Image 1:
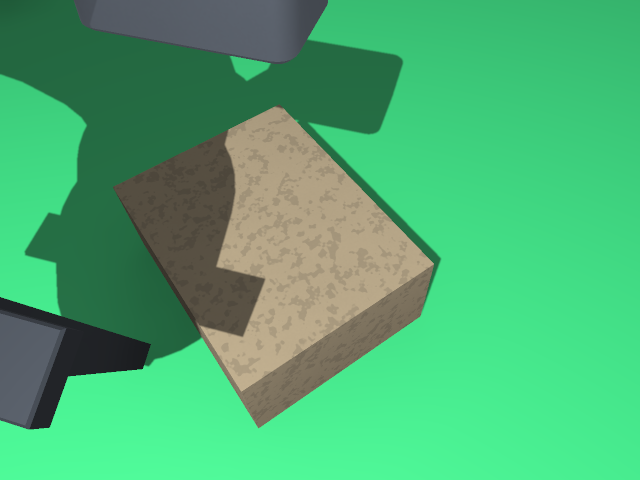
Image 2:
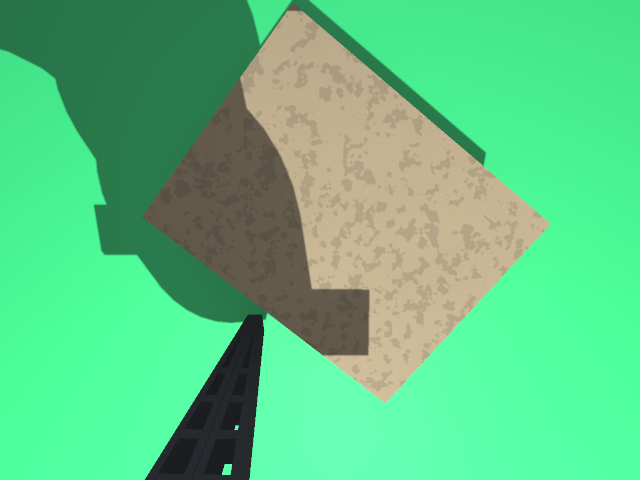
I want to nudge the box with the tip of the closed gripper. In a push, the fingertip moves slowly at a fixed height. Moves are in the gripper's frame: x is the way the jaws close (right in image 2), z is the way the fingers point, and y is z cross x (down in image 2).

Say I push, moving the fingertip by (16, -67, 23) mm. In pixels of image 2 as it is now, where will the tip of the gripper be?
(286, 168)

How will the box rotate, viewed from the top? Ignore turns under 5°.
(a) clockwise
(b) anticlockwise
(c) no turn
a
